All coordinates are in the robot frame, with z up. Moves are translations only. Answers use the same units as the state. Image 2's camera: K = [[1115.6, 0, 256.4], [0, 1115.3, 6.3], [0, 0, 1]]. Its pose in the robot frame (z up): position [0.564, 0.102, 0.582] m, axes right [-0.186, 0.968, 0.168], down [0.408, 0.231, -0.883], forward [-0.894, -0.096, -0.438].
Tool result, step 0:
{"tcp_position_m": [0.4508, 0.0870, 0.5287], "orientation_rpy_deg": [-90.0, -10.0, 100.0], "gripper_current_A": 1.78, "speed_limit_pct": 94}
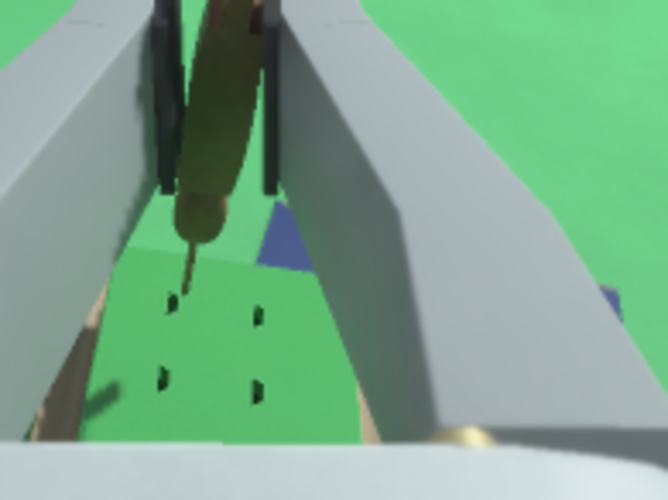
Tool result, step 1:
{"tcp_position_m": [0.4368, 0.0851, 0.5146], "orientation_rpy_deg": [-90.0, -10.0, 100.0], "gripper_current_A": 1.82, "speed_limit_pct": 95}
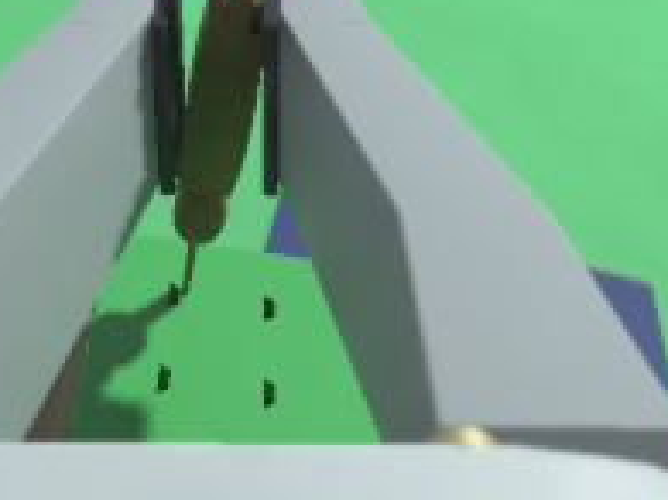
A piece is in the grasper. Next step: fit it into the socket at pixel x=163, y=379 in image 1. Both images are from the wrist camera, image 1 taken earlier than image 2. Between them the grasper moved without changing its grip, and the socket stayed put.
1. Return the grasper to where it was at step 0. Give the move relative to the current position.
[0.0140, 0.0019, 0.0141]
